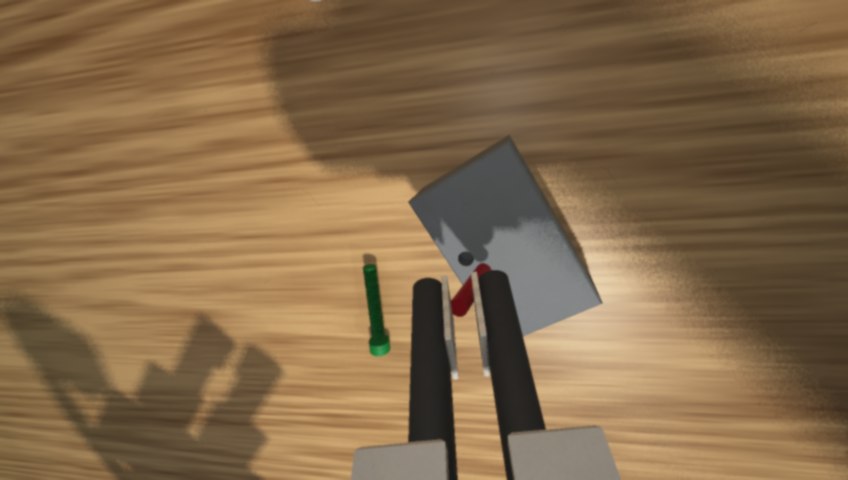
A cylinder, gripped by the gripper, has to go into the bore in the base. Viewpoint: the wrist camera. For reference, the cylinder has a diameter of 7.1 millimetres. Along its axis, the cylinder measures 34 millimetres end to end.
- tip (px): [483, 270]
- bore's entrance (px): [465, 258]
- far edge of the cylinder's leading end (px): [482, 277]
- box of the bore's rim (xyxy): [457, 251, 473, 266]
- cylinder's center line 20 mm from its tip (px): [470, 290]
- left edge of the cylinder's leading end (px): [476, 268]
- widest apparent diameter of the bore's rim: 16 px
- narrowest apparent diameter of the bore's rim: 15 px
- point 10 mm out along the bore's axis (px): [463, 268]
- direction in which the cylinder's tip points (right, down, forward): [0.37, -0.27, 0.89]
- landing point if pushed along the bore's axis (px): [485, 263]
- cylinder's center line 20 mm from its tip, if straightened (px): [480, 293]
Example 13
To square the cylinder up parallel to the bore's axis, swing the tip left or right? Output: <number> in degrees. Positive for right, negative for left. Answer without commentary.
-11
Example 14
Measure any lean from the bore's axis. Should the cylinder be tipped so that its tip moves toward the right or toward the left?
Its tip should move toward the left.
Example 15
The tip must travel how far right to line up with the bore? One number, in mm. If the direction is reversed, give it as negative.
-8.9
